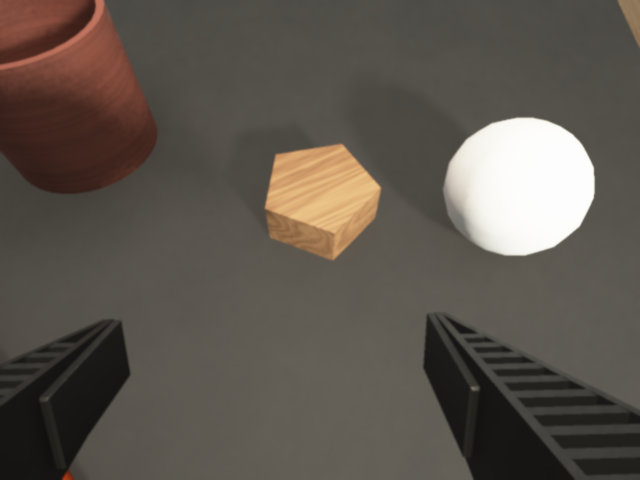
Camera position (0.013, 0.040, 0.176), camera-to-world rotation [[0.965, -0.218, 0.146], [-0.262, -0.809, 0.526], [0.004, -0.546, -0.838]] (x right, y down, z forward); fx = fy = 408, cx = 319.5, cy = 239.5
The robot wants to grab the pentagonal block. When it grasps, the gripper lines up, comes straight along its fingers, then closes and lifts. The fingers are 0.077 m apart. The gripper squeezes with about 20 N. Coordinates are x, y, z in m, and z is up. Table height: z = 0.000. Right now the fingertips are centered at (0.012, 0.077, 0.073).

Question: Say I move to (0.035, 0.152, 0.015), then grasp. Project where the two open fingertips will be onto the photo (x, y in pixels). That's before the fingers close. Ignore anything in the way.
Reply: (221, 226) and (380, 223)

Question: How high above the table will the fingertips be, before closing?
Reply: 0.015 m

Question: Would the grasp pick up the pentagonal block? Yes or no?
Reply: No

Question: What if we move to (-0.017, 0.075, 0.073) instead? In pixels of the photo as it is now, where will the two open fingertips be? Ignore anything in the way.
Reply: (5, 384) and (319, 376)

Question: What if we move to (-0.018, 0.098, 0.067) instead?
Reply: (28, 312) and (297, 307)
